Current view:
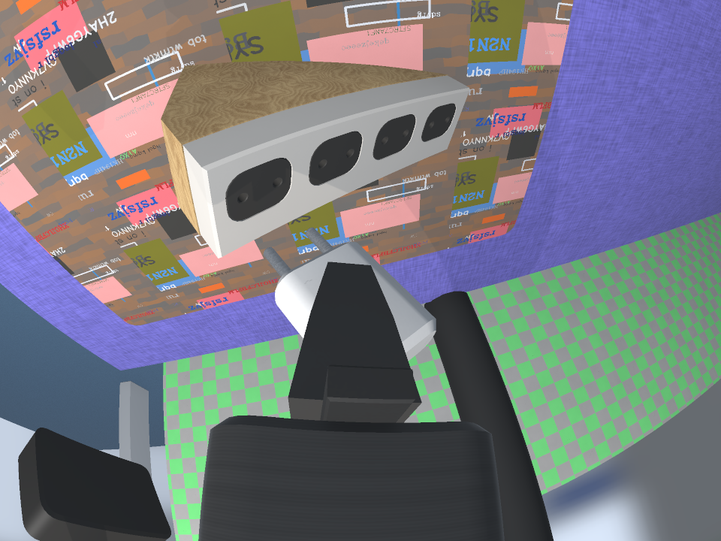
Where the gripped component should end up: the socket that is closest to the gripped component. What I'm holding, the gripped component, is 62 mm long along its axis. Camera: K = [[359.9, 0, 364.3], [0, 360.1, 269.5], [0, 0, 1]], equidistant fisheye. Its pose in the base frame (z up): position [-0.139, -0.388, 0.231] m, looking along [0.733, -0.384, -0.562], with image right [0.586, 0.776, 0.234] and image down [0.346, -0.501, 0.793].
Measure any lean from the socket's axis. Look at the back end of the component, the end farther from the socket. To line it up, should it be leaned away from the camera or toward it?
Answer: Away

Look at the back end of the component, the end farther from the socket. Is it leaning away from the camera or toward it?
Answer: Toward it

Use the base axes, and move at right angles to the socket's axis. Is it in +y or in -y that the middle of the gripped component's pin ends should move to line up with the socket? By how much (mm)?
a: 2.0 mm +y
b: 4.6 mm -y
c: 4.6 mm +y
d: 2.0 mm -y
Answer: a

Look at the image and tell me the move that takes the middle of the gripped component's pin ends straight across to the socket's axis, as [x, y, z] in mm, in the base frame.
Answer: [10.1, 2.0, -5.1]

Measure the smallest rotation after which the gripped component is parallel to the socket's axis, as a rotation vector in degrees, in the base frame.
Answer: [-1, 4, -1]
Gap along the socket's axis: 36.9 mm

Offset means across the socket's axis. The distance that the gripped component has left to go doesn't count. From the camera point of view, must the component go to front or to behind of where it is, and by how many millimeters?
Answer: To behind, 9.7 mm

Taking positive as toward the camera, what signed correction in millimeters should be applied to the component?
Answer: -9.7 mm
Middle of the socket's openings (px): (260, 190)

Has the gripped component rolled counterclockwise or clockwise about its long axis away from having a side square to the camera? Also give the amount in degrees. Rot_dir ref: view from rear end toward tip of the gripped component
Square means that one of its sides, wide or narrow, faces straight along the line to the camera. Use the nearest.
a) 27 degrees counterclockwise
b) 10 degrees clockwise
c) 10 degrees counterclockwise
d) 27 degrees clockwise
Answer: d

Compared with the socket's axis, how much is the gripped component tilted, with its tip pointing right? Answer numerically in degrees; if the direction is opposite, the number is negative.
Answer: 2

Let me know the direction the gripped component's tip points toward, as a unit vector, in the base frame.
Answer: [-0.30, -0.34, -0.89]
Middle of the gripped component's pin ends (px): (289, 240)
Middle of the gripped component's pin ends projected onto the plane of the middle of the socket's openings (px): (240, 189)

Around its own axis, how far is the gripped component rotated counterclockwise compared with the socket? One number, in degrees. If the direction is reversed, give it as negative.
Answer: 0
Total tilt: 4 degrees
